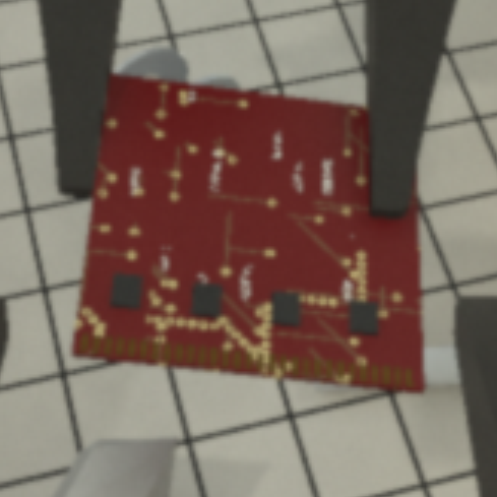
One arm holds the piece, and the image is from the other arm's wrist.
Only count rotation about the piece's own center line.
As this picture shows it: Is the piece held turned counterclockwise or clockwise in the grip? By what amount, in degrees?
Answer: Clockwise, 4°

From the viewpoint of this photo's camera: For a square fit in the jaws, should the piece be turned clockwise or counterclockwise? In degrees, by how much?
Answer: Counterclockwise, 4°

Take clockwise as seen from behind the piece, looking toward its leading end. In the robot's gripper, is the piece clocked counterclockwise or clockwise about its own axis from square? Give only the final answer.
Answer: Counterclockwise
